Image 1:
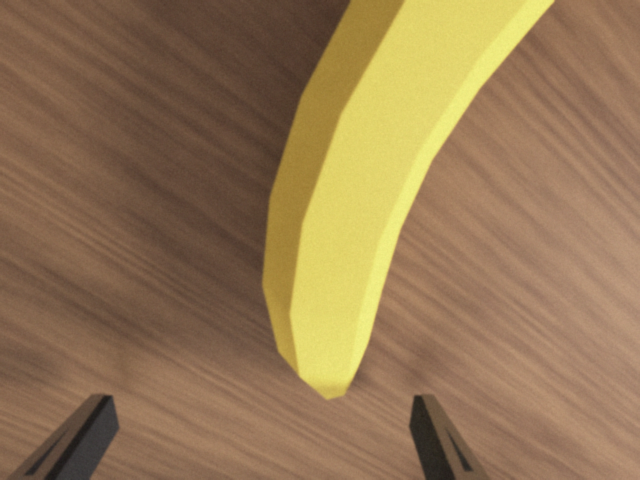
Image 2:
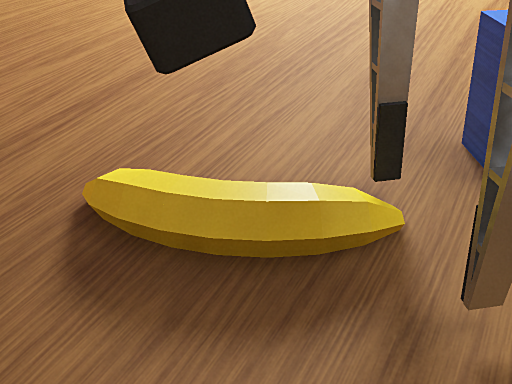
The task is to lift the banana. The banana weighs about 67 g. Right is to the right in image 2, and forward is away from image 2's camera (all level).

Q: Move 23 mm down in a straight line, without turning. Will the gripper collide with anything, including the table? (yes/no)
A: yes
